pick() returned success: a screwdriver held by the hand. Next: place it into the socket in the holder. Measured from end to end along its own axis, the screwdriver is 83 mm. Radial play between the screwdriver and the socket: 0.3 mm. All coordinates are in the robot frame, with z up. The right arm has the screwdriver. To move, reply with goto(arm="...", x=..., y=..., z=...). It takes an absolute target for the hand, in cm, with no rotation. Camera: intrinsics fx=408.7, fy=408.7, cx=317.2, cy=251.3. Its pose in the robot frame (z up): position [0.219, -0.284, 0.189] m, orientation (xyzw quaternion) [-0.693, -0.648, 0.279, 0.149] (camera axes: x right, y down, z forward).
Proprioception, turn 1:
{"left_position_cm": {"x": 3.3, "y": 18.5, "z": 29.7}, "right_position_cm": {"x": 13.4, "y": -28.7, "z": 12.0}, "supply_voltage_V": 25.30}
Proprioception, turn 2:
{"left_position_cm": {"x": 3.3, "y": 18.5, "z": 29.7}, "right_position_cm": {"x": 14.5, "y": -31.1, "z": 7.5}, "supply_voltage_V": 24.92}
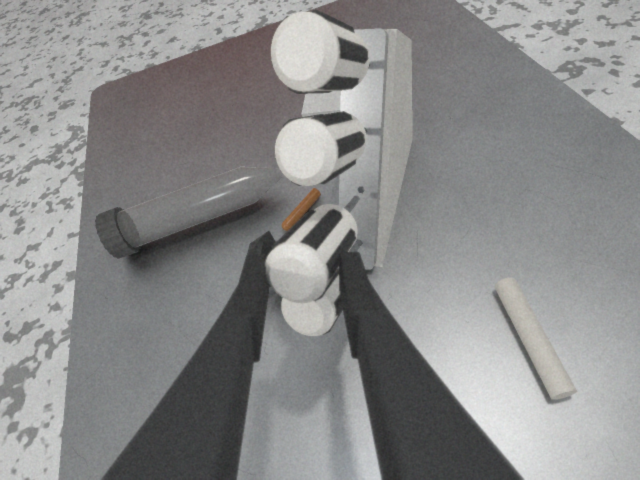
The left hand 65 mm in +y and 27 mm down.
goto(arm="left", x=3.3, y=25.0, z=27.0)

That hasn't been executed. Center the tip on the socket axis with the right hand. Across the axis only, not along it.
goto(arm="right", x=14.4, y=-31.1, z=7.6)
